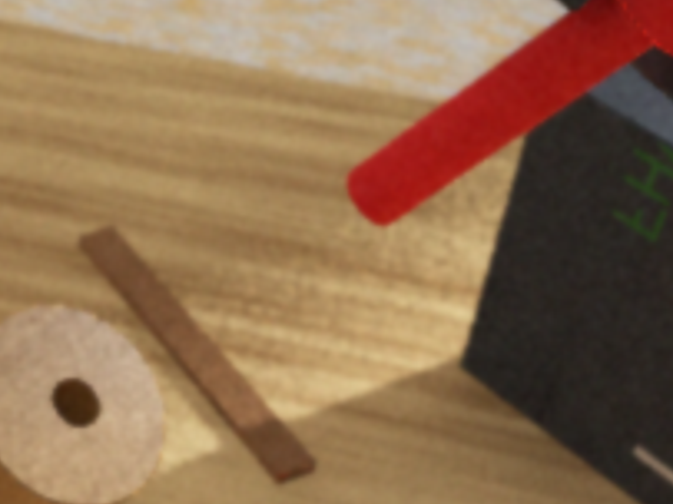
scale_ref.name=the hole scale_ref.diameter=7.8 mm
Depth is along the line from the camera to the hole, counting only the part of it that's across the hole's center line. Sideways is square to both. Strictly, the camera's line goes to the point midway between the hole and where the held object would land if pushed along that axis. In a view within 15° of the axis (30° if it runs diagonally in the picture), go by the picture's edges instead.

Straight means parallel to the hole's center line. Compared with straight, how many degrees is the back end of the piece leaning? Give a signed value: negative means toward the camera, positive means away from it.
+11°

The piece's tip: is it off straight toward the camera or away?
Toward, by 11°.

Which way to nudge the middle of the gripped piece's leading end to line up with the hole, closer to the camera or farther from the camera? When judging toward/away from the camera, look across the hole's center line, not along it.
Closer

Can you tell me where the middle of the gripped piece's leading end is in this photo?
(371, 196)

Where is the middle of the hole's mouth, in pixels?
(76, 402)

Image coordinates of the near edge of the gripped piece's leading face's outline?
(356, 208)

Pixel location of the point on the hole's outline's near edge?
(58, 416)

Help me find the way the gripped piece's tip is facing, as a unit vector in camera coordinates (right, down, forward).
[-0.55, 0.40, 0.73]

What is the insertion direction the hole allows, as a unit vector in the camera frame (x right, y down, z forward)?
[-0.41, 0.35, 0.84]

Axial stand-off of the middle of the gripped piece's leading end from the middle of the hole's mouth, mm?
66.0 mm

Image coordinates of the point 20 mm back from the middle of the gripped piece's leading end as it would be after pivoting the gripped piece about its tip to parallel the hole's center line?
(490, 104)

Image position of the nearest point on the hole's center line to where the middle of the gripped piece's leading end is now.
(350, 182)

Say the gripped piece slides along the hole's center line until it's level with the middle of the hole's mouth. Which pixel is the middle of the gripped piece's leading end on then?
(93, 413)
